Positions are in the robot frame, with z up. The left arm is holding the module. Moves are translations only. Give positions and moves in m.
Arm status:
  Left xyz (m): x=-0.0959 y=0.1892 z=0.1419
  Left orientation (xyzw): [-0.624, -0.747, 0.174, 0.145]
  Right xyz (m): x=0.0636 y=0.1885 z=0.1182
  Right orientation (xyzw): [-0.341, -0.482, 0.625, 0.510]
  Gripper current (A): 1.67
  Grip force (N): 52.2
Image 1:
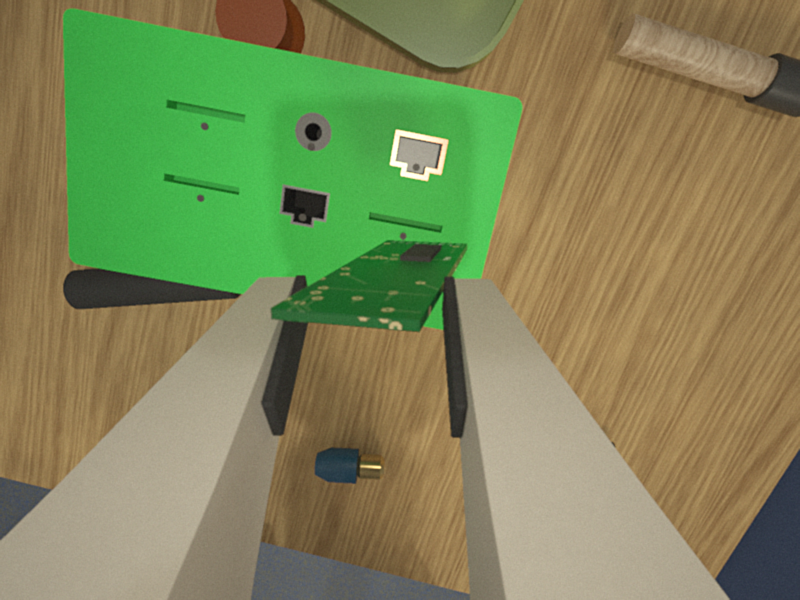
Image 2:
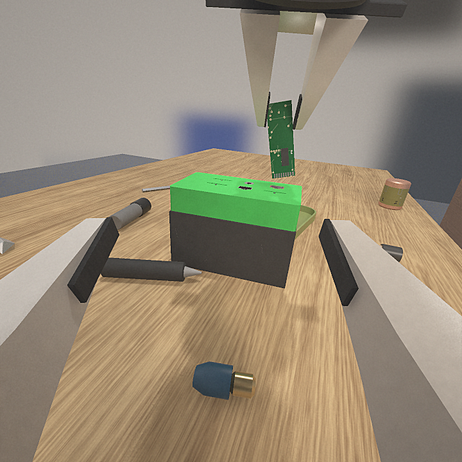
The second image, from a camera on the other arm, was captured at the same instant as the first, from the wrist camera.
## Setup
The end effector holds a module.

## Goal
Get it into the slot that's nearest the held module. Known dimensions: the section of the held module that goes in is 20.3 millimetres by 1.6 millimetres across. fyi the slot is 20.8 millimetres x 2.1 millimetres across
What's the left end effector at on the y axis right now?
0.1892 m
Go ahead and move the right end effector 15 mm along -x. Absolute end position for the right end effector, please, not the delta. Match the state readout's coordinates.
x=0.0486 y=0.1885 z=0.1182
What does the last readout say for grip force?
52.2 N
